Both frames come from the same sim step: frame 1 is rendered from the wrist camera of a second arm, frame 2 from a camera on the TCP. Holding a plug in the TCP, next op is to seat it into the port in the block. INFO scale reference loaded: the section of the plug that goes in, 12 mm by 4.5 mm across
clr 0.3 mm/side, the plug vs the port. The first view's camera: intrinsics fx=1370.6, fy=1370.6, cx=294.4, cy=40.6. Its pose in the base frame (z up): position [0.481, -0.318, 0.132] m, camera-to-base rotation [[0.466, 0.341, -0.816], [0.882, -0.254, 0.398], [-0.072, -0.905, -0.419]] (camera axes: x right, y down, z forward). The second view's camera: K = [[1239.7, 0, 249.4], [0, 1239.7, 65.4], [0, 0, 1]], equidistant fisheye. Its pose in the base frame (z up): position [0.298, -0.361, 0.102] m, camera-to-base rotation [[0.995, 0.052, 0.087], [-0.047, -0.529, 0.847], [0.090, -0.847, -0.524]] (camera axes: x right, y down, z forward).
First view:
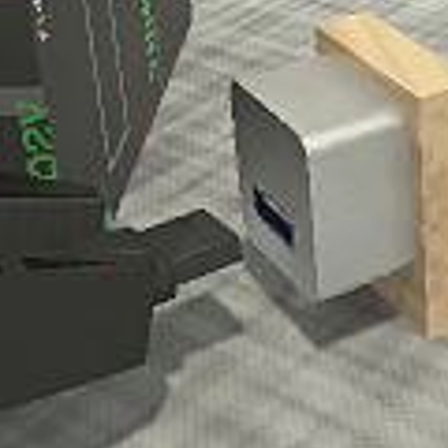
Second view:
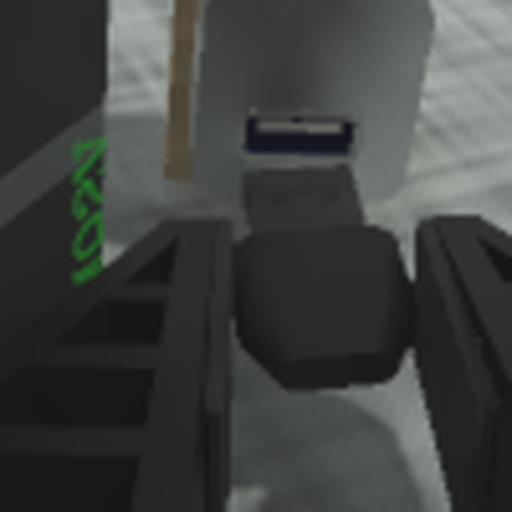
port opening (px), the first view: [273, 216]
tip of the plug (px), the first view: [222, 233]
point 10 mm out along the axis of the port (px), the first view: [214, 237]
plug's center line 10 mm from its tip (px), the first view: [163, 255]
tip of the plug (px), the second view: [296, 182]
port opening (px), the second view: [299, 136]
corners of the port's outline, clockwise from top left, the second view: [247, 116], [355, 121], [349, 157], [243, 152]
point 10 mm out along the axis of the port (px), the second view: [306, 189]
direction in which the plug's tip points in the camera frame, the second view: [-0.11, -0.53, 0.84]
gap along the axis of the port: 8 mm
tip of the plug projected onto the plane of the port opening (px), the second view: [290, 139]
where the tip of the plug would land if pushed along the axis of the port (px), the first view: [271, 216]
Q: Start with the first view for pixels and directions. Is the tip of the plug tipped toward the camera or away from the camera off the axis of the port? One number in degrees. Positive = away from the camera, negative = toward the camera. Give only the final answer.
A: +3.0
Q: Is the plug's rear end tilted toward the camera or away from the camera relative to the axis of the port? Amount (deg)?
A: toward, 3.0°
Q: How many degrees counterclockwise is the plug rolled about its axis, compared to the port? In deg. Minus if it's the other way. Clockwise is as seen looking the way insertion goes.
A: +5.2
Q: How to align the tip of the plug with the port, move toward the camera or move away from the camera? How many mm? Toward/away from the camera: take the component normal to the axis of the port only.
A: toward, 1 mm
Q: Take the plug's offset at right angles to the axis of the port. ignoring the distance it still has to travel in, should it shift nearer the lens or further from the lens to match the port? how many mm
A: nearer the lens, 1 mm
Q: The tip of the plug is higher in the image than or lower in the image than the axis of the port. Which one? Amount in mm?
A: 0 mm
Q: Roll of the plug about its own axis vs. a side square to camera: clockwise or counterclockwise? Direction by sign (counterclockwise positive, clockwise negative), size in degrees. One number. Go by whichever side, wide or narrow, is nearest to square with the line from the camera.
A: -29.8
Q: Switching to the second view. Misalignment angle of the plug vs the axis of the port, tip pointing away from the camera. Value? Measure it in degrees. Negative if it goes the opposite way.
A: -0.6
